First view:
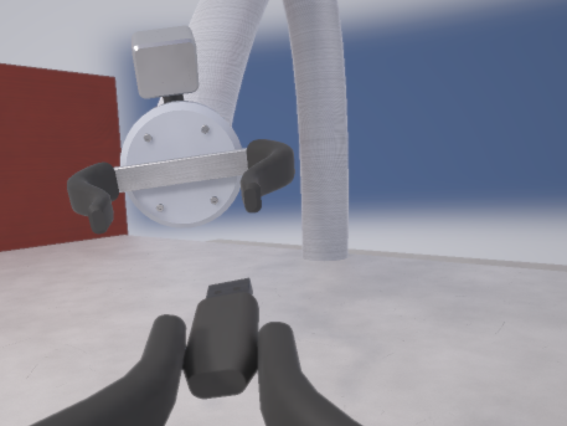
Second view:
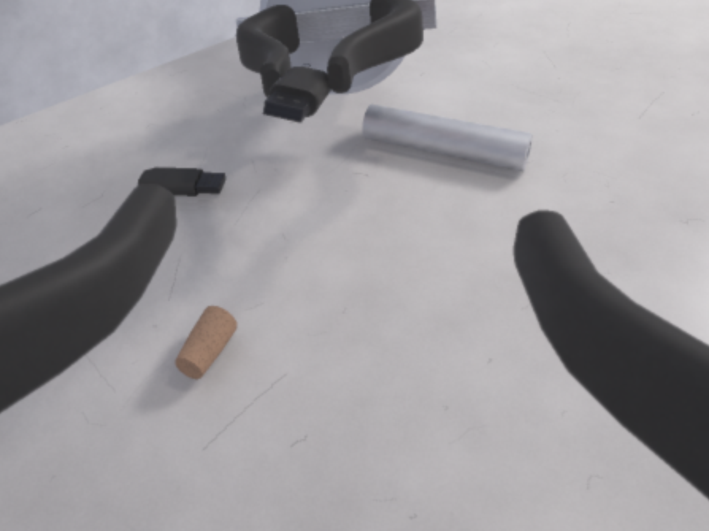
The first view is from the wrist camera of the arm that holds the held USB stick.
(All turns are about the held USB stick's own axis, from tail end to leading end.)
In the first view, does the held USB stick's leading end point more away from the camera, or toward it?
Away

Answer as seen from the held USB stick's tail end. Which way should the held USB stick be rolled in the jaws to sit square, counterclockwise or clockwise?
Clockwise
